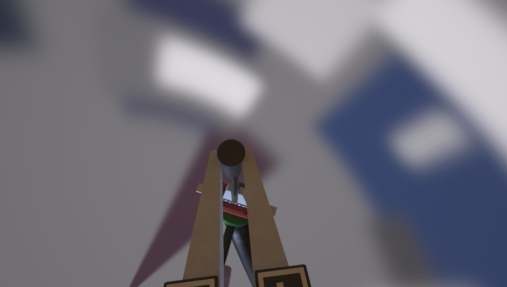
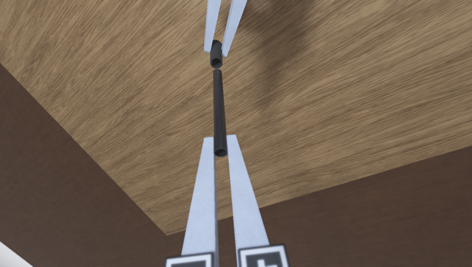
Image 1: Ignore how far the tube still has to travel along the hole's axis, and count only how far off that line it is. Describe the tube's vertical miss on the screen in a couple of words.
Too far up
